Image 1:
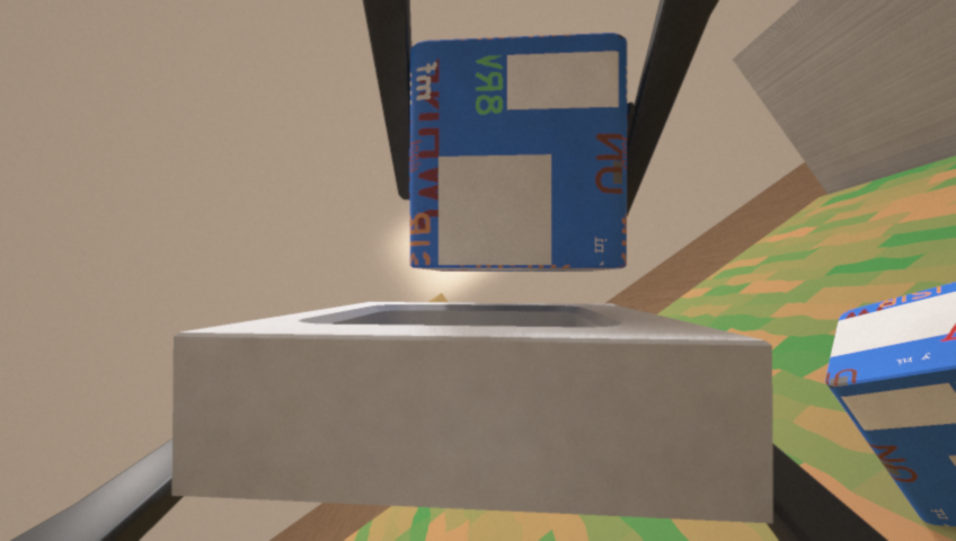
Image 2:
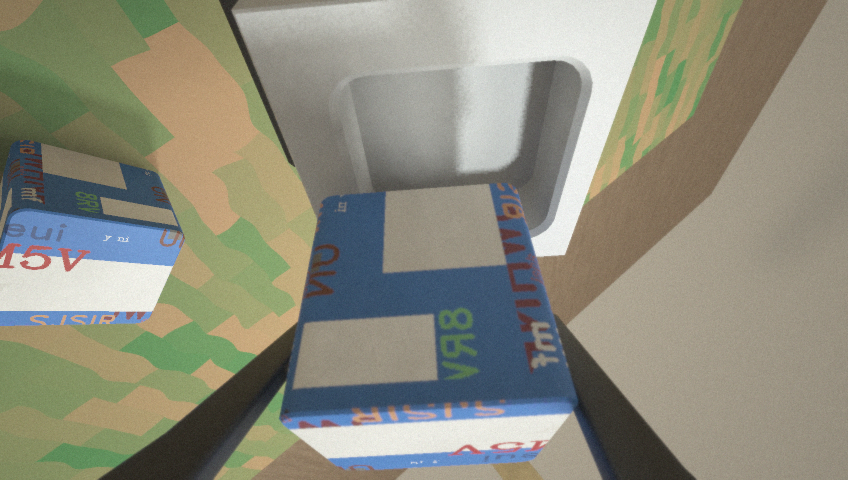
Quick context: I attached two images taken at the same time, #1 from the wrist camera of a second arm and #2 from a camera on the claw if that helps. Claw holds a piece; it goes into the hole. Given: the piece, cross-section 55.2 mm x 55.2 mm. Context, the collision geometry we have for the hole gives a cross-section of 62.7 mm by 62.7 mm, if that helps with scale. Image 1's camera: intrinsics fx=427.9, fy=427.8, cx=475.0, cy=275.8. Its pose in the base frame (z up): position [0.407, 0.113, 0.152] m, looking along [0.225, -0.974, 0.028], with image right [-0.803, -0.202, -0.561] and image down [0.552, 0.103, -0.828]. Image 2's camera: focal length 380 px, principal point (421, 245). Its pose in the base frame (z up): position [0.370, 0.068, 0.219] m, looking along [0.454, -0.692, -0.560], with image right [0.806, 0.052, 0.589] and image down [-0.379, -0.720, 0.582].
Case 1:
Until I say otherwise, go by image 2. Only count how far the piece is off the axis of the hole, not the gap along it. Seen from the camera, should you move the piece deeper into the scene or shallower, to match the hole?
Shallower
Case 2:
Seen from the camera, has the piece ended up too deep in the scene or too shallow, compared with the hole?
Too deep
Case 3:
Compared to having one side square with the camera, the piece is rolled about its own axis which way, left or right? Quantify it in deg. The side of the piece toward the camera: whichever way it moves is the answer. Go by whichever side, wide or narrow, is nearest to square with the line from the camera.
Left, 1.9°
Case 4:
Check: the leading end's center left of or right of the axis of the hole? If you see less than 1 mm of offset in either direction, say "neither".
Left
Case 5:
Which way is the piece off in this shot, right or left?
It's off to the left.
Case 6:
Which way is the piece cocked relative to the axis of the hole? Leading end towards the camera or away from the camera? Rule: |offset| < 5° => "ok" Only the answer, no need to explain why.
ok
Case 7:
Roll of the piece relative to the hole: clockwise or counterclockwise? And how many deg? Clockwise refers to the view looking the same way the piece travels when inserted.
0.0°
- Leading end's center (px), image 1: (514, 270)
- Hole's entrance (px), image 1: (468, 312)
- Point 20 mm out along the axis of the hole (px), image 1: (468, 235)
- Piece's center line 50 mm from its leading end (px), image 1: (515, 108)
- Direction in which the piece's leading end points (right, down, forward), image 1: [0.00, 1.00, -0.01]
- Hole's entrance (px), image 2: (458, 174)
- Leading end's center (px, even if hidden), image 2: (423, 251)
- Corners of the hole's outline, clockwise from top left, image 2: (328, 83), (592, 60), (544, 235), (372, 247)
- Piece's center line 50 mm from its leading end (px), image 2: (431, 412)
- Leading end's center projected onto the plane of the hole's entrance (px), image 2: (422, 225)
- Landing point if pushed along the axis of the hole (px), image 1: (514, 307)
